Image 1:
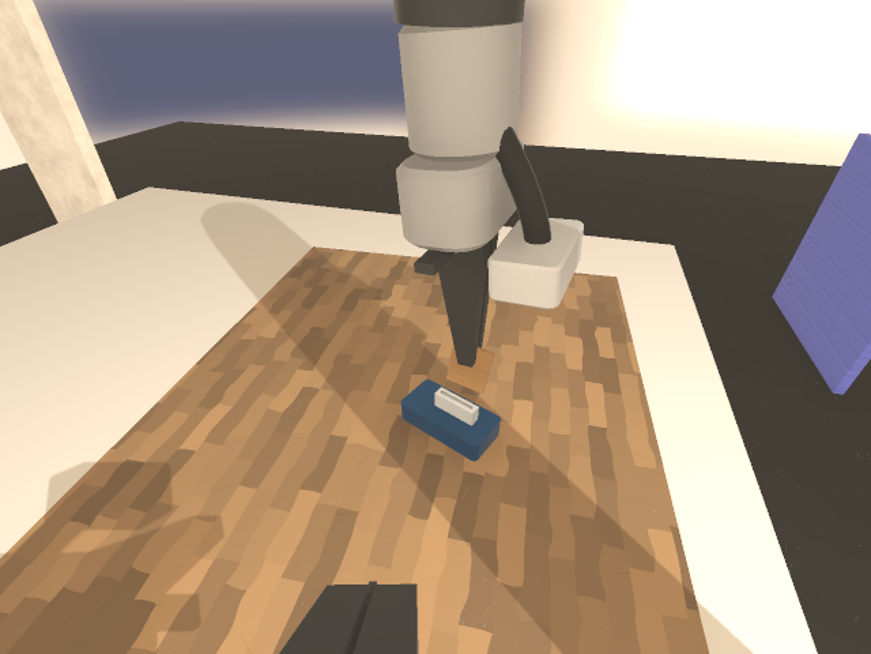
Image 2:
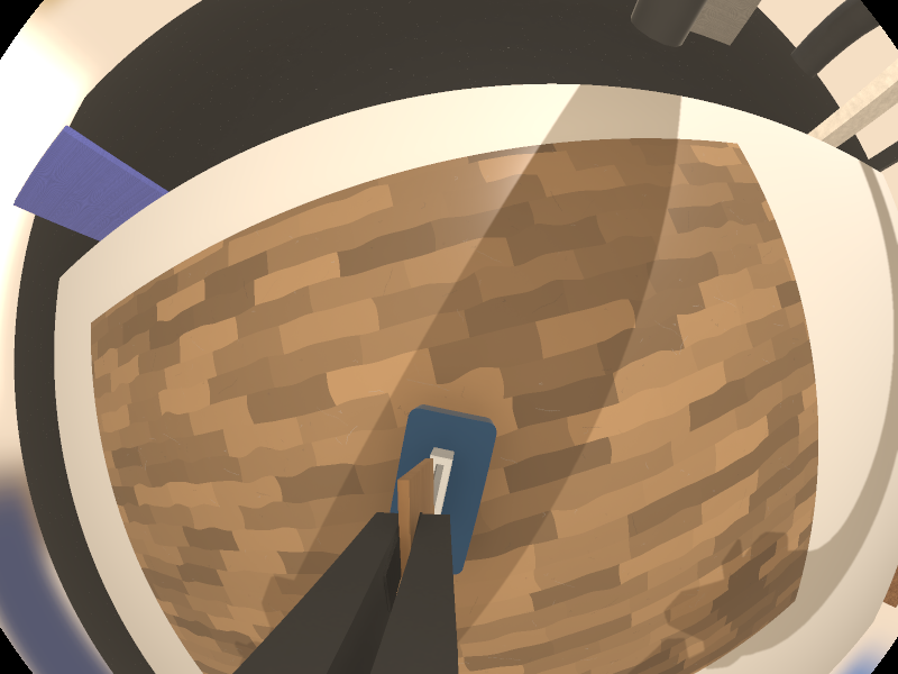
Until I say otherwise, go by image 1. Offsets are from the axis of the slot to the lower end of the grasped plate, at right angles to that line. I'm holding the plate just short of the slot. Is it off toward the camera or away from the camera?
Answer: It's off toward the camera.
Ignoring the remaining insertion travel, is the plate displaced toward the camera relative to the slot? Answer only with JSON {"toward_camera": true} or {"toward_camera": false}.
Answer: {"toward_camera": true}
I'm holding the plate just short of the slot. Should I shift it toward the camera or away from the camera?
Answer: I should shift it away from the camera.
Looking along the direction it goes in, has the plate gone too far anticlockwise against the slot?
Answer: Yes
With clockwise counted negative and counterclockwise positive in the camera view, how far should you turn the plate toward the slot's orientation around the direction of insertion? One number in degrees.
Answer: -13°
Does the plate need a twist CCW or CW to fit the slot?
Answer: It needs a 13° twist CW.
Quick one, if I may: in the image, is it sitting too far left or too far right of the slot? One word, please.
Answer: right
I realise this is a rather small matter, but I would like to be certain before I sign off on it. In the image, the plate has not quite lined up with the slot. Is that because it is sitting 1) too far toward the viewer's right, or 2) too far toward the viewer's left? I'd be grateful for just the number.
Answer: 1
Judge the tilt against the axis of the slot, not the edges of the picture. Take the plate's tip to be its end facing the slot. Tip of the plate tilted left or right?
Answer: Left
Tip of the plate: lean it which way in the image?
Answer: Right
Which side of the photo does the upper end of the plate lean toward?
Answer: The right.
